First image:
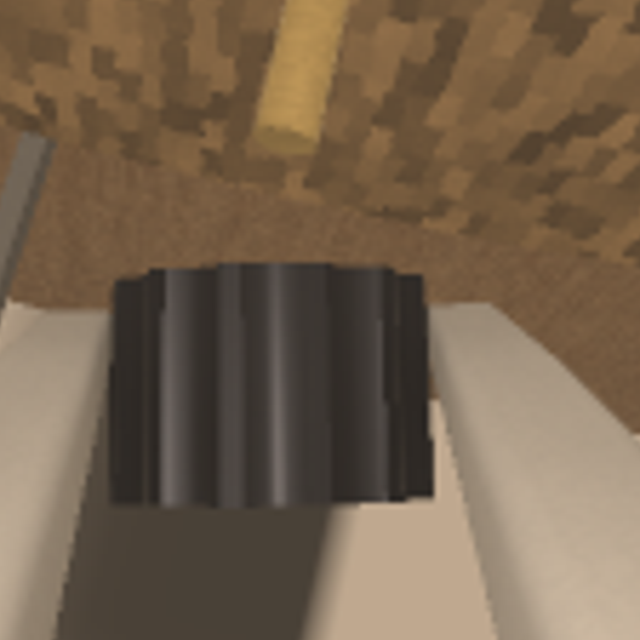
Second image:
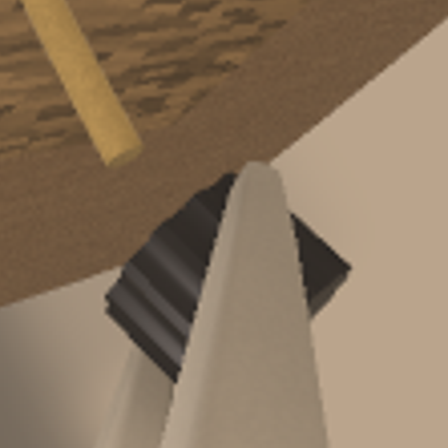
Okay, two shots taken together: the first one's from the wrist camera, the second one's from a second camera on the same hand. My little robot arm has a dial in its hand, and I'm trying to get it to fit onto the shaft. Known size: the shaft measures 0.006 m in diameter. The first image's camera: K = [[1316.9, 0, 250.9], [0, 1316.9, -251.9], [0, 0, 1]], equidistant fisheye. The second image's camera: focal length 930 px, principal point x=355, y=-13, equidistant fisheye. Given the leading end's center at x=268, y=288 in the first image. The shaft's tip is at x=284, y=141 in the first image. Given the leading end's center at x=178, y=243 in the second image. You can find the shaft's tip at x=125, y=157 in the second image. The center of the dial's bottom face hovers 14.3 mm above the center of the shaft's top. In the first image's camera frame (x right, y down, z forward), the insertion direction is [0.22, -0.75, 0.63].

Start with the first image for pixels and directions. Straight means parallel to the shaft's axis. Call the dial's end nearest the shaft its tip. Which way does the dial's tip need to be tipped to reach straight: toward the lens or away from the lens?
Away from the lens, by 7°.

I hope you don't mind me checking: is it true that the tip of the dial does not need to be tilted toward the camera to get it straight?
Yes

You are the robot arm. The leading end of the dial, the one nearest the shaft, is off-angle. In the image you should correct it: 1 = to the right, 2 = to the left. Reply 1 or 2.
1

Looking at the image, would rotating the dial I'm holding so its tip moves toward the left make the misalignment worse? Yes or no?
Yes

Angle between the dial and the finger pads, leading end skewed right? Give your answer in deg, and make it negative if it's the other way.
0
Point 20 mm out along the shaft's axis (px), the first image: x=235, y=347
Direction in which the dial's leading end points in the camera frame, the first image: [-0.01, -0.85, 0.53]
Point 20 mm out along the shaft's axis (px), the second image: x=197, y=282
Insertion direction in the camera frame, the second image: [-0.53, -0.80, 0.29]
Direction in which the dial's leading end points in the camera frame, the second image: [-0.74, -0.62, 0.27]
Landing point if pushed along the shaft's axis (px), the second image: x=127, y=152
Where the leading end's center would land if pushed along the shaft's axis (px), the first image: x=303, y=141
